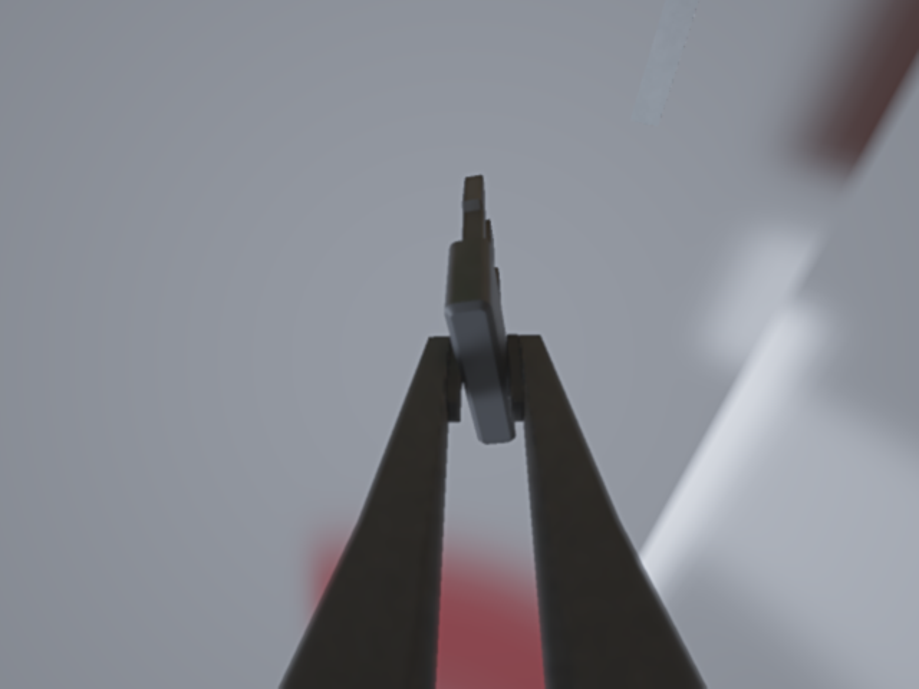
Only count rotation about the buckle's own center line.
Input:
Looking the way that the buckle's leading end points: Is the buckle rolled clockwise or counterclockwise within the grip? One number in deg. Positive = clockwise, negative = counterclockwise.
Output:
-8

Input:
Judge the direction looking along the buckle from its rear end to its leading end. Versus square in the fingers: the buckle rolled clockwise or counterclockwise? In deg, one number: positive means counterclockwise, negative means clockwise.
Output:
8

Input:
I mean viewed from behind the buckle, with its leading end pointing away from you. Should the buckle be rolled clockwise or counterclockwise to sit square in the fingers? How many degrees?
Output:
8° clockwise
